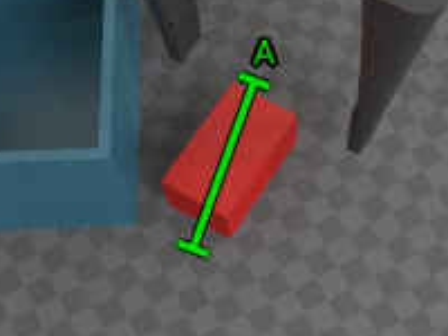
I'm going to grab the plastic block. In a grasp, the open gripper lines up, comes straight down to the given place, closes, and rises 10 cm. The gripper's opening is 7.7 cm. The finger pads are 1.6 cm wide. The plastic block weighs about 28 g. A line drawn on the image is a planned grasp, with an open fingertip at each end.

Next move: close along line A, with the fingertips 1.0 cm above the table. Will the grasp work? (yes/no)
yes
